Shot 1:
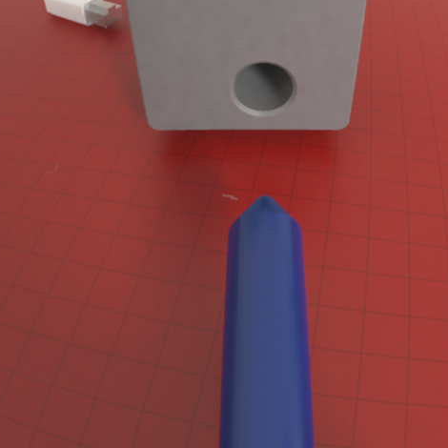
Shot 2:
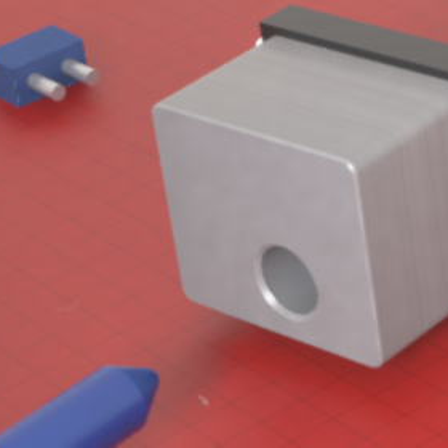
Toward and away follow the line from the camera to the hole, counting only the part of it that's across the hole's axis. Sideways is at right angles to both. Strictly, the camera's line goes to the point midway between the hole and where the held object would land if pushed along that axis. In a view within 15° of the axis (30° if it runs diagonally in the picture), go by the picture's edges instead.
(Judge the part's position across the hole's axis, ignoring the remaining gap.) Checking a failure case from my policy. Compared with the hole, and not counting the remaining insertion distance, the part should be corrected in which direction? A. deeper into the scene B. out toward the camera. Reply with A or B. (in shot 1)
B

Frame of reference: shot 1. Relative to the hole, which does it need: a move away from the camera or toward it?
toward
